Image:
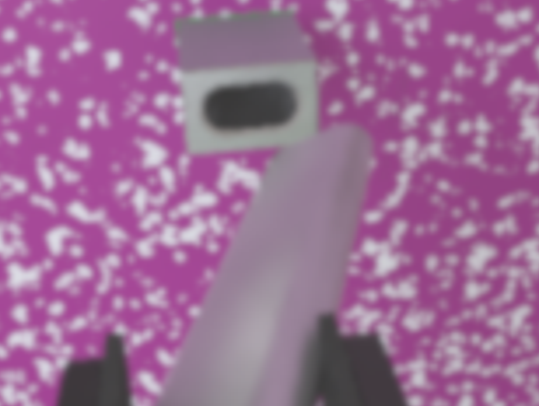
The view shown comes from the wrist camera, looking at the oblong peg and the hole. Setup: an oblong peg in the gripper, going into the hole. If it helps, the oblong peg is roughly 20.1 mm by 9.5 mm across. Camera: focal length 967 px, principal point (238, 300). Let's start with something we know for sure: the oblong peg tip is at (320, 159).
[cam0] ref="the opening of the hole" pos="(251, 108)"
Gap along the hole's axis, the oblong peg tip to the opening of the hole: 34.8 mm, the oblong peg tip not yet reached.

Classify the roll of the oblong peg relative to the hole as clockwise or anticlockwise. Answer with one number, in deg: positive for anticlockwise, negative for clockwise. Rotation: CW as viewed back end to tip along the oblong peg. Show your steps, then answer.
Across its tip, its midline runs from (272, 178) to (370, 139)
Matched to the hole, that would run from (267, 159) to (375, 159)
So it's rolled about 23° anticlockwise
=> 23

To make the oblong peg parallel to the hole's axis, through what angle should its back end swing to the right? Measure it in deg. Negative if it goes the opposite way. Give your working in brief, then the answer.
Tip at (320, 159)
50 mm back along its center line: (275, 286)
If it were straight, that would be at (370, 286)
The difference has a component of 89.8 px to the left
At about 7.28 px/mm, that's 89.8 / 7.28 = 12.3 mm
Its back end leans asin(12.3 / 50) = 14° that way, so its tip points to the right
=> 14

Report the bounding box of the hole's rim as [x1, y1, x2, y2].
[203, 83, 298, 133]

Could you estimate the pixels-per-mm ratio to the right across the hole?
4.7
